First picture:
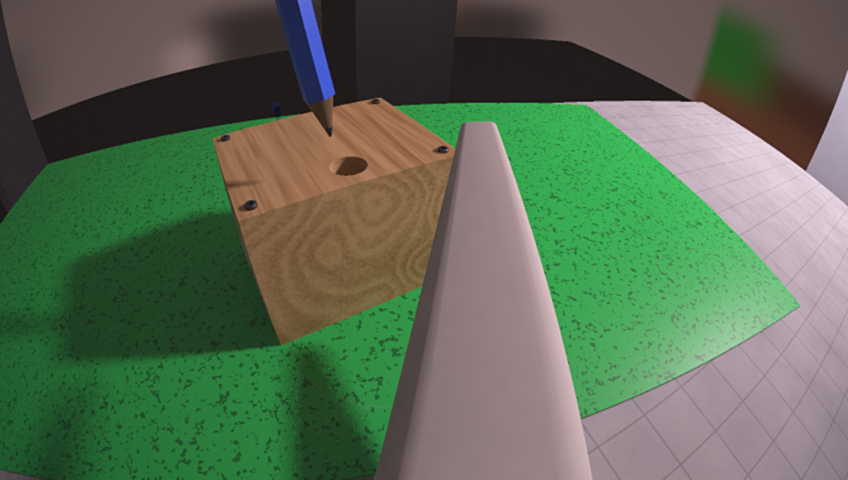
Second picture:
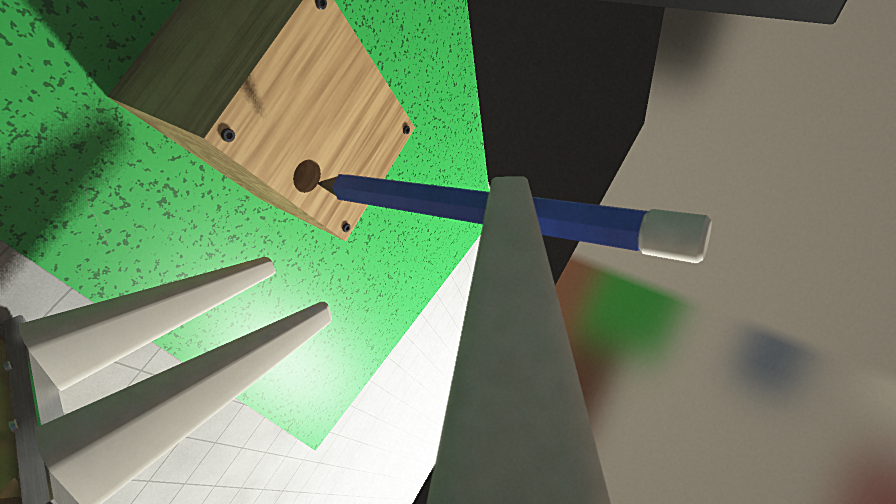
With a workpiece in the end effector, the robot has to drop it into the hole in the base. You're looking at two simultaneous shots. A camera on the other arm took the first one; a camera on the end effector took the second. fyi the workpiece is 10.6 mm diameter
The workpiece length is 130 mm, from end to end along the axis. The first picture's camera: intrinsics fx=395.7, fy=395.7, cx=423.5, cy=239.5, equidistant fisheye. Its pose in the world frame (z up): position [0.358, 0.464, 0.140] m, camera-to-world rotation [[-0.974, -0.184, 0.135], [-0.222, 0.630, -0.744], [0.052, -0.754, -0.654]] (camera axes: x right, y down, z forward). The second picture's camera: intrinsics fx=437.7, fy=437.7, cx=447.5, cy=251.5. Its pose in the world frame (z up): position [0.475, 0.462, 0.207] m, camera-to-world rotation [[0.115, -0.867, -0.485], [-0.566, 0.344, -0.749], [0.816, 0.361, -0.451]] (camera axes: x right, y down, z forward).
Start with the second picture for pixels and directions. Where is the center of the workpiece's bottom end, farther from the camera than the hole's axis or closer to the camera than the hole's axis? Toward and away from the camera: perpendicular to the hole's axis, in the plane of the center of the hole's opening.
Closer
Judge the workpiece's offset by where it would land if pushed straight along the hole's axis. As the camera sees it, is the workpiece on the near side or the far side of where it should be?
the near side
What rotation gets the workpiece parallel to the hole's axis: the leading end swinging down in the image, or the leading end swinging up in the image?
Up
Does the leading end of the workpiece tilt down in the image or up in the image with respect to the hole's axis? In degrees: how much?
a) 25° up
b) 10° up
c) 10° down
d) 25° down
c
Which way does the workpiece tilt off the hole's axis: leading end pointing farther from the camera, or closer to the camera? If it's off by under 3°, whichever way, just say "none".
Farther
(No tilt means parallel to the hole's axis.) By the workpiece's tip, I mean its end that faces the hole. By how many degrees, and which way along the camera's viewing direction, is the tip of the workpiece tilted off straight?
7° away from the camera
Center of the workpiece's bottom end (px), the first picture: [330, 136]
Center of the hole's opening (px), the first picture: [348, 165]
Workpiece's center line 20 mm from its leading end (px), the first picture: [314, 80]
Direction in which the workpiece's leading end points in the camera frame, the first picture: [0.16, 0.76, 0.63]
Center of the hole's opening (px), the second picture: [307, 176]
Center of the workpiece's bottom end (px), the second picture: [319, 183]
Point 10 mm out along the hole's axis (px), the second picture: [324, 183]
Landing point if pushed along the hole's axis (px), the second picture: [293, 172]
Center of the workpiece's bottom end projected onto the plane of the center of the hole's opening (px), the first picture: [333, 173]
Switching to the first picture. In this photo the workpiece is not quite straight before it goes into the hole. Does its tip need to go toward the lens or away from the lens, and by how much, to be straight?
Away from the lens, 4°
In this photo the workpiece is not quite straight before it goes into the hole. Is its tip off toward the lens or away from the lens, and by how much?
Toward the lens, 4°
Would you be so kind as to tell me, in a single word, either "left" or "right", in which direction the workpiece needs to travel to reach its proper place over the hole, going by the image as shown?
right
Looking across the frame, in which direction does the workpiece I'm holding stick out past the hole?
To the left.
